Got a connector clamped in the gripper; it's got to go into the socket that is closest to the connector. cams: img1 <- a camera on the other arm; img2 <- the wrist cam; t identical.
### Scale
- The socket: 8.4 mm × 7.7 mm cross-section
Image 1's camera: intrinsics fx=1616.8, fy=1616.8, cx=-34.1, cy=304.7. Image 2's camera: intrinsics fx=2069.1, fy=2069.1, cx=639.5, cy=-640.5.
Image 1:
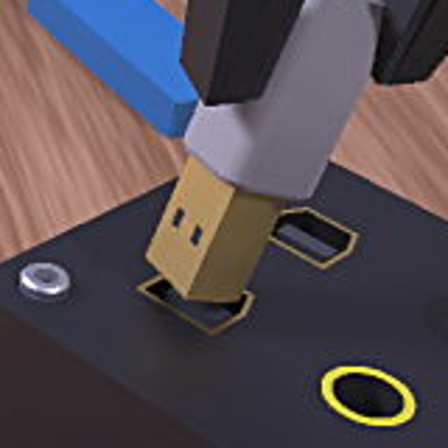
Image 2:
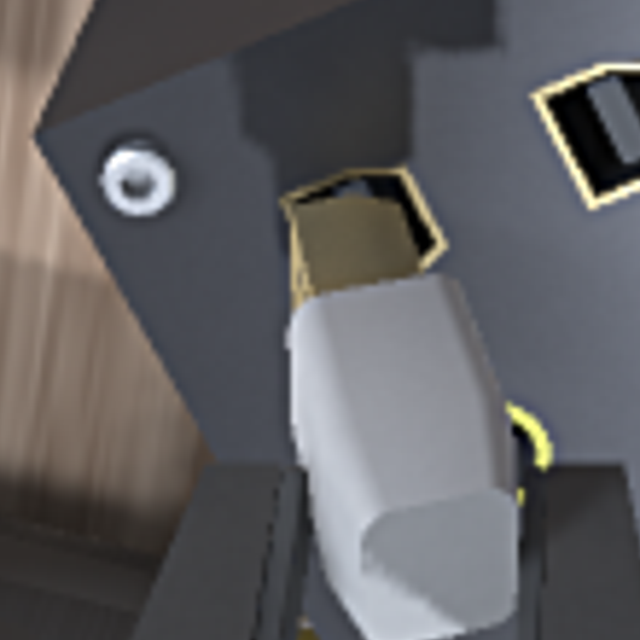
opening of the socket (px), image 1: [201, 295]

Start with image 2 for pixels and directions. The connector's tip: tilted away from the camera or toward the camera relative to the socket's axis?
away

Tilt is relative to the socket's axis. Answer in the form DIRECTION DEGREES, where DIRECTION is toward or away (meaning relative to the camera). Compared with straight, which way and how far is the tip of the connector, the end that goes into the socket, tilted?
away 8

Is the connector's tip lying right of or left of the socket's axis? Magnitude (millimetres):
left, 1 mm
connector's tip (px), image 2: [345, 250]
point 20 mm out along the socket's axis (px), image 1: [244, 116]

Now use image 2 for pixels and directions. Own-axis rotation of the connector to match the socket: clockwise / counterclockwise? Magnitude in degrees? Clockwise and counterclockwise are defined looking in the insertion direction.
counterclockwise, 24°

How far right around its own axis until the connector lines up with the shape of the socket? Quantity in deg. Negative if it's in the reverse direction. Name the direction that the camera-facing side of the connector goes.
-24
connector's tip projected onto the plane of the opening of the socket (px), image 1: [190, 298]
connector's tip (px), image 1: [194, 283]
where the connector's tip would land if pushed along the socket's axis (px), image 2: [348, 233]
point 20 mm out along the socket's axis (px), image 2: [330, 446]
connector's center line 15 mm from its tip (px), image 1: [257, 144]
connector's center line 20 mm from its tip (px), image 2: [401, 437]

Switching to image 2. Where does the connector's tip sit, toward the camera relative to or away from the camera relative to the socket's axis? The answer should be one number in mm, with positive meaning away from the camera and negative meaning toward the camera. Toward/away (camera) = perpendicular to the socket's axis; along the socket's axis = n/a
0
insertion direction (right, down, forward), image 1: [-0.11, 0.81, 0.58]
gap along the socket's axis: 2 mm
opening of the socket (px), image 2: [367, 230]

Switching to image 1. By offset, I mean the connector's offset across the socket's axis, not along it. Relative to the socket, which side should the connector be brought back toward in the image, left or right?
Right
